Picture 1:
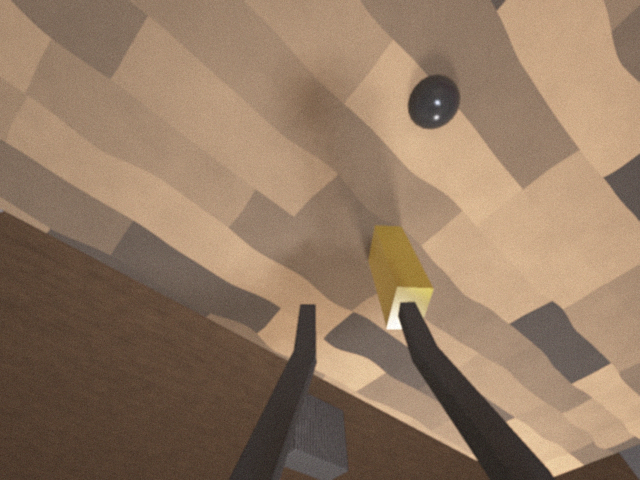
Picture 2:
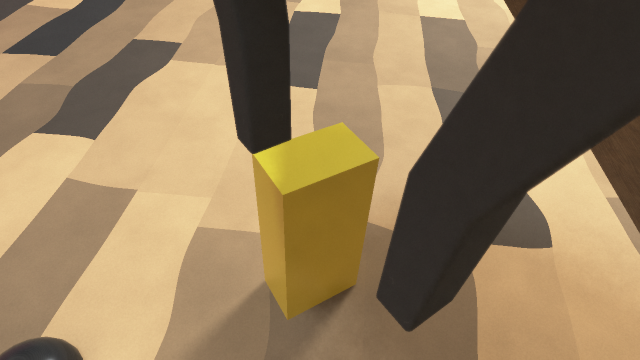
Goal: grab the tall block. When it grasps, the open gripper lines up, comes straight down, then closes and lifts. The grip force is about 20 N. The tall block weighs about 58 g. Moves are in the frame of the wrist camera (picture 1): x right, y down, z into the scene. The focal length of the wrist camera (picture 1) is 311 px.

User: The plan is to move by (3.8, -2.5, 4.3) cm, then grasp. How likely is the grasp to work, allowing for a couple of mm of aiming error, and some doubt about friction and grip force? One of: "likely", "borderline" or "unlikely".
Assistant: borderline

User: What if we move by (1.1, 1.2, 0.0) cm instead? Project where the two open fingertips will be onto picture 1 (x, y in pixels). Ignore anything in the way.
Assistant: (336, 334) and (419, 332)

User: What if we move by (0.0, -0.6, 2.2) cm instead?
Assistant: (316, 293) and (389, 292)
